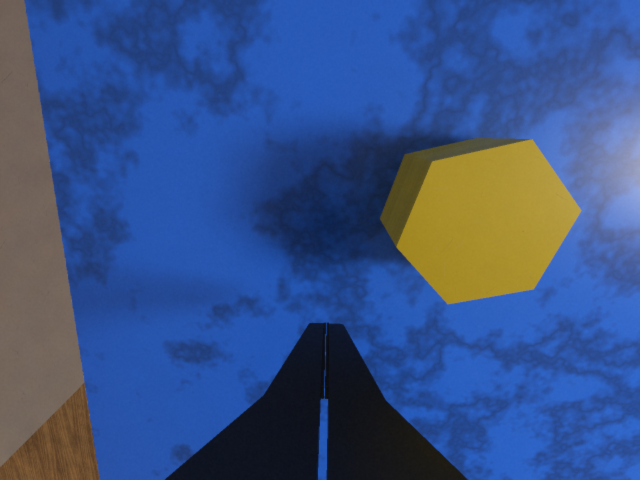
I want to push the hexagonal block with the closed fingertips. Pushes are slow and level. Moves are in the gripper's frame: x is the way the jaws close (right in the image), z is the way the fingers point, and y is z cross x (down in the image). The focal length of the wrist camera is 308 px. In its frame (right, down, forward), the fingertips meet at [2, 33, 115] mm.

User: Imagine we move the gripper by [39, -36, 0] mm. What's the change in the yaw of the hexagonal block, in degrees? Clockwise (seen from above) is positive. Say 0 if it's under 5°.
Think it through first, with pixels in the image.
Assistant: The push goes from [326, 327] to [445, 239].
In the image, it goes mostly right.
The center of mass is at [463, 215]. Projected to the push's height, it's at [474, 222].
The push's line passes through the center of mass.
Pushing right, through the center of mass, slides it with almost no turn.
Answer: 0
